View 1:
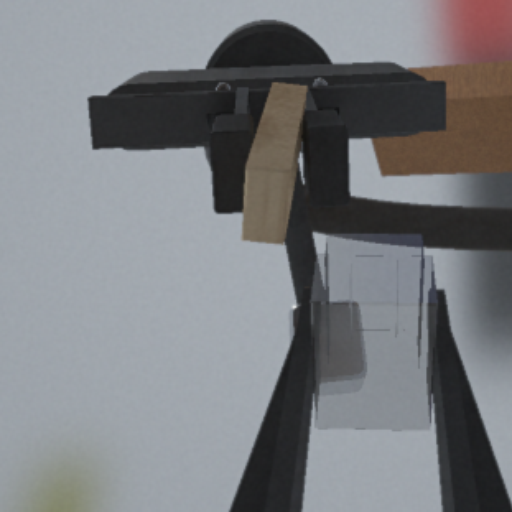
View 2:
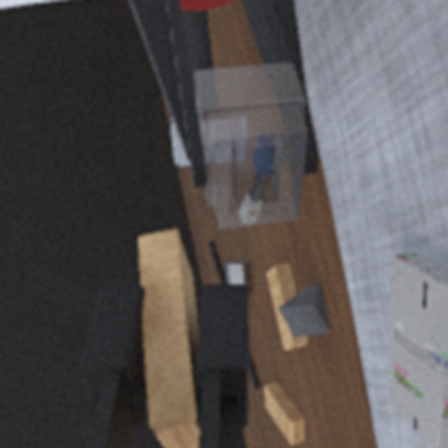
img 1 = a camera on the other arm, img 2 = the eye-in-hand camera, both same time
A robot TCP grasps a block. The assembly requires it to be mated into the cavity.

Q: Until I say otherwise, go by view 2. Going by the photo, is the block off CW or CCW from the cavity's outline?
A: It's off 7.0° CCW.
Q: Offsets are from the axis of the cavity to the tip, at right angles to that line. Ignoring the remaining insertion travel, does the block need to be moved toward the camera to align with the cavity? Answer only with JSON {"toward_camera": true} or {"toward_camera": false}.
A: {"toward_camera": true}
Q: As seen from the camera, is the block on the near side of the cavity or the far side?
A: far
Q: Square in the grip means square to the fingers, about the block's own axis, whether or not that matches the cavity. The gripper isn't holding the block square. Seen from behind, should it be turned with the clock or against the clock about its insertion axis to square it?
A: It should be turned with the clock.
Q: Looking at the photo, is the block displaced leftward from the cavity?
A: Yes
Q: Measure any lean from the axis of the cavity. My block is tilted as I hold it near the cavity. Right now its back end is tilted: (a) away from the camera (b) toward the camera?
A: b
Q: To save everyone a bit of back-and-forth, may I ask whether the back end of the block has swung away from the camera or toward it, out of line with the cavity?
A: Toward
